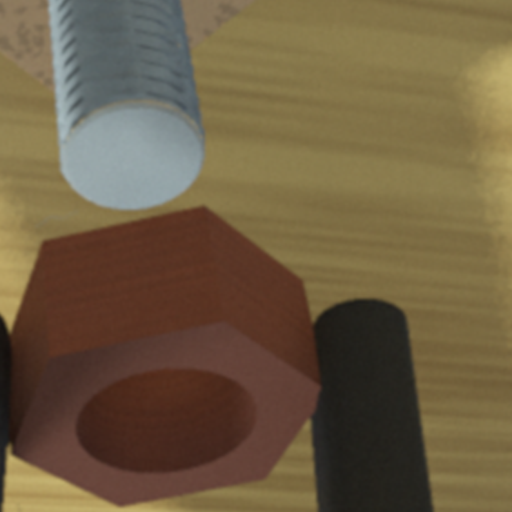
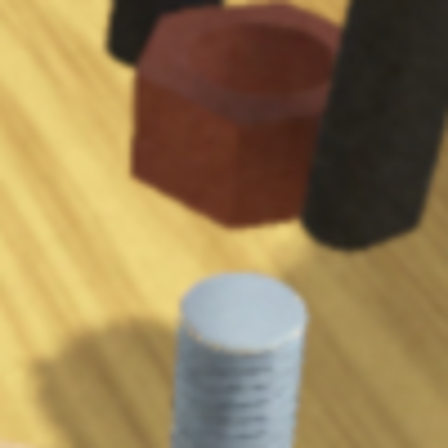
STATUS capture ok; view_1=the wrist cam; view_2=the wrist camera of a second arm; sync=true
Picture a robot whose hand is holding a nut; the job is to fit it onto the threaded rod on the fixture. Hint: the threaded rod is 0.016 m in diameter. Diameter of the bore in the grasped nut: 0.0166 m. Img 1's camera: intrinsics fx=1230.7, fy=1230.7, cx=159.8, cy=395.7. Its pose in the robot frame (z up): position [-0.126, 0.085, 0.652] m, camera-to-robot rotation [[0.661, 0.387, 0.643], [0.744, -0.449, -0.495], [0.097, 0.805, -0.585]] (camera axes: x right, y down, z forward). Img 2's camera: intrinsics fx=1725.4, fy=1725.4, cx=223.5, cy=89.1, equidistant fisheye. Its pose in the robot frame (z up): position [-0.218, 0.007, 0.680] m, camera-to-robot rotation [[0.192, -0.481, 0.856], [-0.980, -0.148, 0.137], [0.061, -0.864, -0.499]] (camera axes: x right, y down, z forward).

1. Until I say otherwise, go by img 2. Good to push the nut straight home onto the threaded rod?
Yes. It's lined up and straight, so slide it straight on.
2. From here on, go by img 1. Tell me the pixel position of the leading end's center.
(152, 309)
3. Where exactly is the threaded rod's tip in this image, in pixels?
(134, 161)
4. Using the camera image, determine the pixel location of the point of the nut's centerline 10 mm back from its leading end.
(162, 392)
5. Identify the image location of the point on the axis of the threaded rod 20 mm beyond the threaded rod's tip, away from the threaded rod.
(151, 303)
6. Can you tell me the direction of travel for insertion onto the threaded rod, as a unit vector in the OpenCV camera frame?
[-0.10, -0.81, 0.58]
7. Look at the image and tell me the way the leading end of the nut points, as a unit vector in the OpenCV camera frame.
[-0.10, -0.81, 0.58]
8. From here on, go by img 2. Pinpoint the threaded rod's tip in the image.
(242, 307)
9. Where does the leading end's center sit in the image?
(254, 162)
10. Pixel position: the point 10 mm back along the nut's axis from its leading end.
(260, 86)
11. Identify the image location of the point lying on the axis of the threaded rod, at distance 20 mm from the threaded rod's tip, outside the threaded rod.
(254, 168)
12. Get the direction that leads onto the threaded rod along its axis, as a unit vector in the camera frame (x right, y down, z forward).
[-0.06, 0.86, 0.50]
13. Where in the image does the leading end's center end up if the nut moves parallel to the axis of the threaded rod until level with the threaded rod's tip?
(242, 308)
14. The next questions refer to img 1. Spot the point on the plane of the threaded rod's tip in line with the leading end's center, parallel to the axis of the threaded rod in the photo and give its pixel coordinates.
(134, 160)
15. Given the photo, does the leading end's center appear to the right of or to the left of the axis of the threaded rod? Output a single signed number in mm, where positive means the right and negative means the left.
0.0
